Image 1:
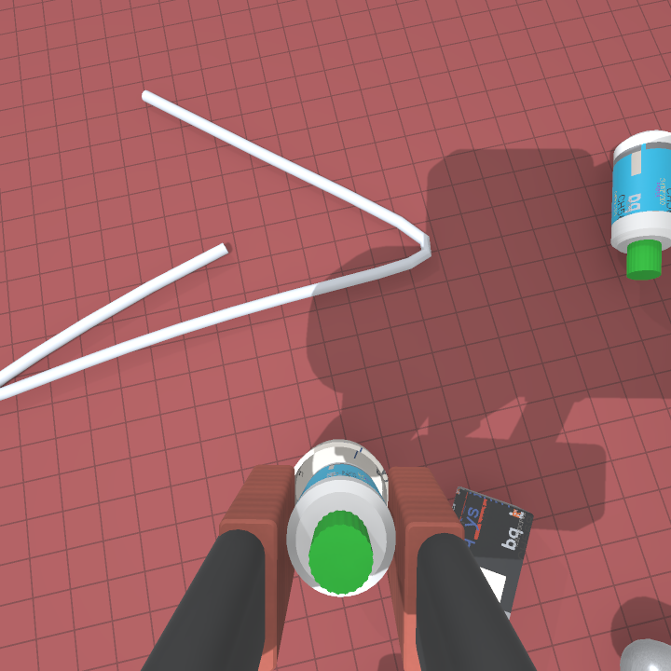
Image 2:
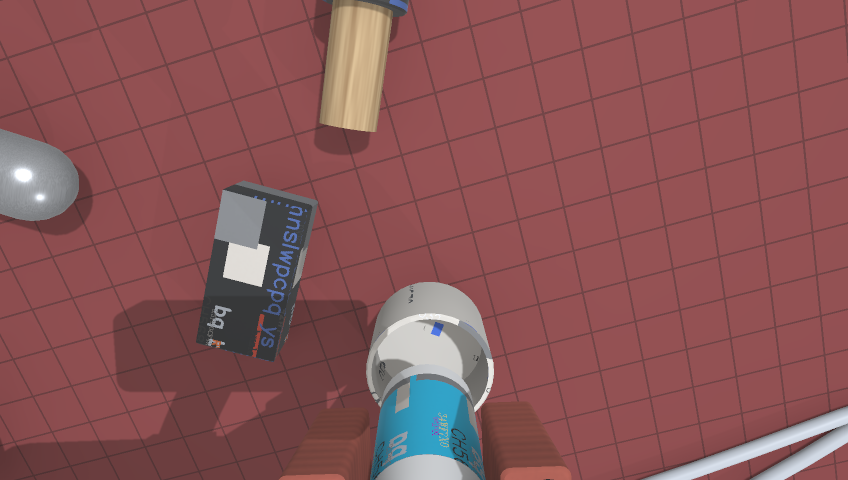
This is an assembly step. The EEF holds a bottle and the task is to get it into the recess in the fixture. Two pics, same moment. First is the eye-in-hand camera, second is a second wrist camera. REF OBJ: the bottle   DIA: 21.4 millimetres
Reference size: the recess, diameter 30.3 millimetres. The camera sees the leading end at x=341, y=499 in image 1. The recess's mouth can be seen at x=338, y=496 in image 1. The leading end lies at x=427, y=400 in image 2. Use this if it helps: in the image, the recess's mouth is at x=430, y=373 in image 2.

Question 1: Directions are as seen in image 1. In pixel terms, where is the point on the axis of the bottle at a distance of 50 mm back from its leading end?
x=340, y=549
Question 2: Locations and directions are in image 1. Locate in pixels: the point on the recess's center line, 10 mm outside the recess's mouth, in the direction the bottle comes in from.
x=338, y=502
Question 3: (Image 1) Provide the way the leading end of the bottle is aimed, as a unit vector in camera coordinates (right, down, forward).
[0.01, 0.19, 0.98]
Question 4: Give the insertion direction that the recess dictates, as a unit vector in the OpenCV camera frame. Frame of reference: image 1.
[0.01, 0.19, 0.98]
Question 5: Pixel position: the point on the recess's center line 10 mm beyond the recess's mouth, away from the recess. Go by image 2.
x=430, y=394
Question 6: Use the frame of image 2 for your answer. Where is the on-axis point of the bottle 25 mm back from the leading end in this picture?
x=427, y=470
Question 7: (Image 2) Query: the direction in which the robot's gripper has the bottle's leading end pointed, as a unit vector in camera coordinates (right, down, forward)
[0.01, -0.26, 0.97]
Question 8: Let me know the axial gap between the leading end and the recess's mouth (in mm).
11.4 mm
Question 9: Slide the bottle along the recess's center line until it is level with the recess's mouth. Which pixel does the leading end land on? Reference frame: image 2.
x=426, y=377
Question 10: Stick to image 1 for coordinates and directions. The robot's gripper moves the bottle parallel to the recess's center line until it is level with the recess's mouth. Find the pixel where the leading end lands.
x=341, y=493
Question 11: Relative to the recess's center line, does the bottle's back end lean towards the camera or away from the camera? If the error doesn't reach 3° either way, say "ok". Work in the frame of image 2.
ok
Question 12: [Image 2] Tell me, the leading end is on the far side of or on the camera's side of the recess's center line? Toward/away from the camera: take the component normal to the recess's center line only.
Far side
